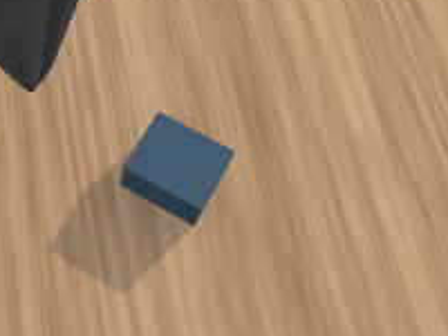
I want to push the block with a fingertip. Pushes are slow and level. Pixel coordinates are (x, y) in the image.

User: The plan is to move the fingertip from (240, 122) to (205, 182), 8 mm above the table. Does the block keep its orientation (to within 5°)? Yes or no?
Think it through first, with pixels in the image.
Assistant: In the image, it goes mostly down.
The center of mass is at (176, 169).
The push's line passes right of the center of mass.
Pushing down, right of the center of mass, turns it clockwise.
Answer: No
